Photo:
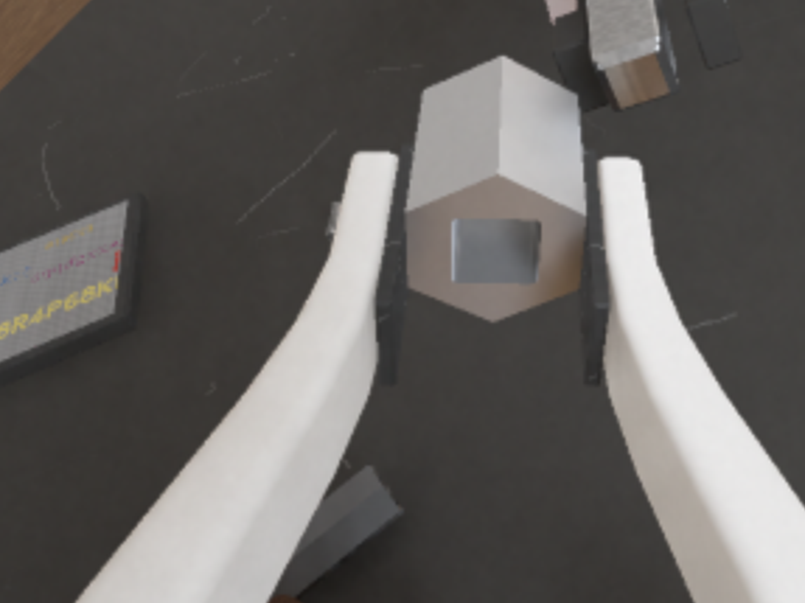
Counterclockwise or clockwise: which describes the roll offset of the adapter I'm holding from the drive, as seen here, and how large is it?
Clockwise, 24°.
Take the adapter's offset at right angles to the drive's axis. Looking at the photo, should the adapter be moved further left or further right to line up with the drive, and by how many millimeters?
Further right, 18.1 mm
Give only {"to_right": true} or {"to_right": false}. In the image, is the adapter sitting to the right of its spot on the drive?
{"to_right": false}
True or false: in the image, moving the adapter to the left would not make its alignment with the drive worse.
False
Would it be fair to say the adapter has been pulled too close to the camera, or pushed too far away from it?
pushed
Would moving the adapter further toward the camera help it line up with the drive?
Yes
